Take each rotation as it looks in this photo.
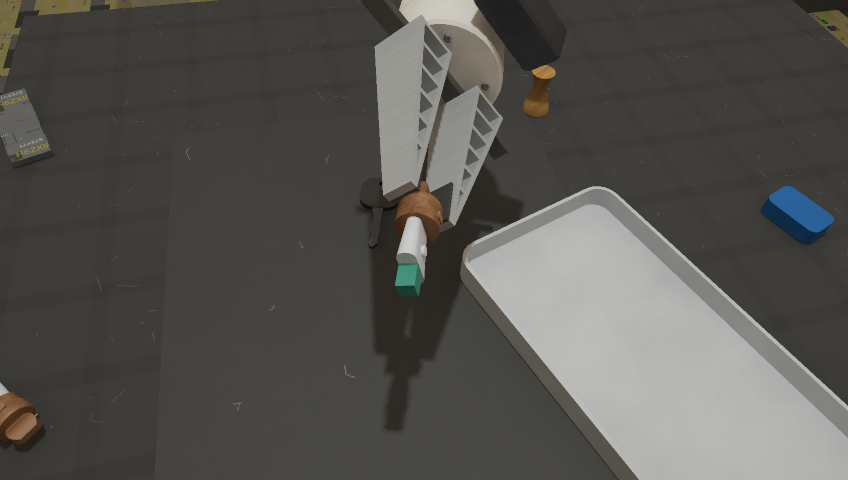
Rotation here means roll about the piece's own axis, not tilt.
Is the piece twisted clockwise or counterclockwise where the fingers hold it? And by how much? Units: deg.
clockwise, 27.0°
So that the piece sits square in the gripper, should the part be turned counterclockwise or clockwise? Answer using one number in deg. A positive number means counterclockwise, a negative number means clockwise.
+27.0
